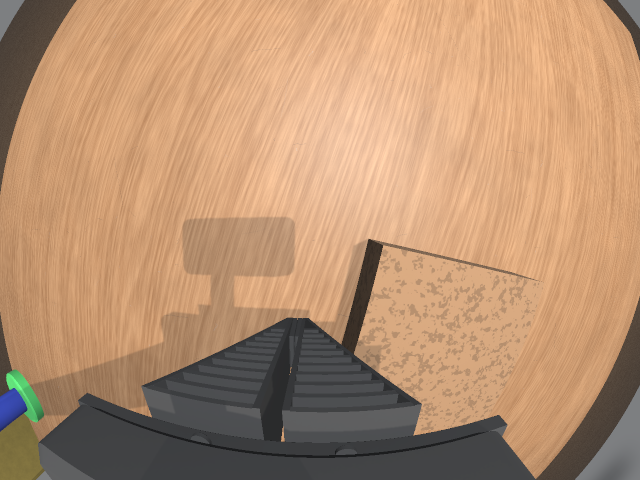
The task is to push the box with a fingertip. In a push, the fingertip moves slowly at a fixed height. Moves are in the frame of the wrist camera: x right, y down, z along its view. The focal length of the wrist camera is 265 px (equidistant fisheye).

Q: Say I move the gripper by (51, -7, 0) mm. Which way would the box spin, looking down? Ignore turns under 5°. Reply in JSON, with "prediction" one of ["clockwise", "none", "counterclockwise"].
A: {"prediction": "clockwise"}
